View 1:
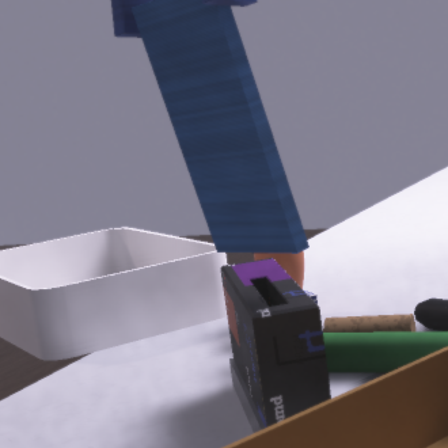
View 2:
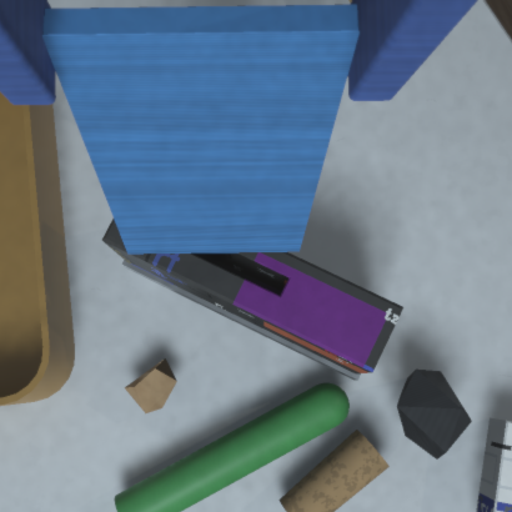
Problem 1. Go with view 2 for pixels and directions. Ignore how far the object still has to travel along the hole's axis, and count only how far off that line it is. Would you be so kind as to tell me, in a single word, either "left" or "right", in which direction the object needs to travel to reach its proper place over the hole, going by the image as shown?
left
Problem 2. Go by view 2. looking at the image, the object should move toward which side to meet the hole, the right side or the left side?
the left side
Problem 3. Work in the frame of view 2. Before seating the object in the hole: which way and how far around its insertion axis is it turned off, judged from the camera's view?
counterclockwise 28°
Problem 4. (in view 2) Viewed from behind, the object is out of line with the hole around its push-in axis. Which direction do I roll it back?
Clockwise
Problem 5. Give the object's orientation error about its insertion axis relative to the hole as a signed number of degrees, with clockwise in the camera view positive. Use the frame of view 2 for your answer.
-28°
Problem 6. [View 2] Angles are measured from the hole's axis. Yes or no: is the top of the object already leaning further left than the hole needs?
no
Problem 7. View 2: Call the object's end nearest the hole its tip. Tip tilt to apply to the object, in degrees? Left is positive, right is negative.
-3°
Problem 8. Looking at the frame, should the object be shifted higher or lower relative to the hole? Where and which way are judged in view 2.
Higher
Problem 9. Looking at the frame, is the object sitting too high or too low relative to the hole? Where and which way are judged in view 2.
Too low
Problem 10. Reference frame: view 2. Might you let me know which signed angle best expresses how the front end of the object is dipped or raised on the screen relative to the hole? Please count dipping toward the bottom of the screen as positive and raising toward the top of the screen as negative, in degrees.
+11°
